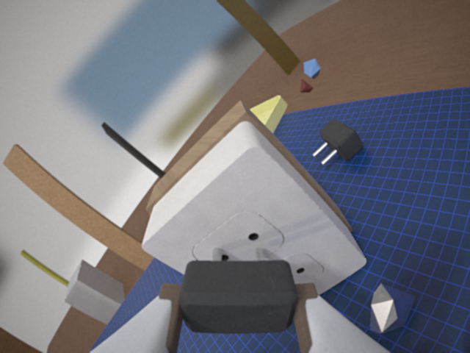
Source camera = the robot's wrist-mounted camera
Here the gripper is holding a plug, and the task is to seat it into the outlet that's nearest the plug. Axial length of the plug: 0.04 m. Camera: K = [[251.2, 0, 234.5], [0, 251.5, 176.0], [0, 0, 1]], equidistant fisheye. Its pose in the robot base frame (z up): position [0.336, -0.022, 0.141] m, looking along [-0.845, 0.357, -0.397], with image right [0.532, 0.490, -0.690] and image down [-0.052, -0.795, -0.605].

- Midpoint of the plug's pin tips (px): [237, 250]
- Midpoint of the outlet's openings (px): [238, 247]
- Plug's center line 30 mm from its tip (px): [238, 299]
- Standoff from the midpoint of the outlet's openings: 0.0011 m
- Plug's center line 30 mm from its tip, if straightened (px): [244, 305]
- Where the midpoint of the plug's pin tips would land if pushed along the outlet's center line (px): [237, 249]
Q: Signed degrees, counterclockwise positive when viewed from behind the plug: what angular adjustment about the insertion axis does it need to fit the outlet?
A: +44.1
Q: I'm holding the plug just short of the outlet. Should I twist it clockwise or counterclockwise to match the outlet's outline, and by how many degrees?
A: Counterclockwise, 44.1 degrees.
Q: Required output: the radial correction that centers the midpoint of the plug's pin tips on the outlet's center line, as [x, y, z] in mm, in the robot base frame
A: [0.5, 0.6, 0.4]
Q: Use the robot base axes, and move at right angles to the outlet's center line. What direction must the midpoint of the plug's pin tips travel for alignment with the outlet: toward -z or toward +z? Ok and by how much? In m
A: +z, 0.0004 m
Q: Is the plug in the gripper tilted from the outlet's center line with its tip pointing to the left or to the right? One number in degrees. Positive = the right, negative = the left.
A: 3.4
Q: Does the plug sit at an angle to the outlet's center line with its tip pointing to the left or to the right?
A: Right
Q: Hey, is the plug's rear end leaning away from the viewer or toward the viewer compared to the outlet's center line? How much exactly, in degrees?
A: Toward, 7.9 degrees
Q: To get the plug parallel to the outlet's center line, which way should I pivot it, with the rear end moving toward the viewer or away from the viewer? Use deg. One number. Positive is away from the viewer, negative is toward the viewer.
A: 7.9
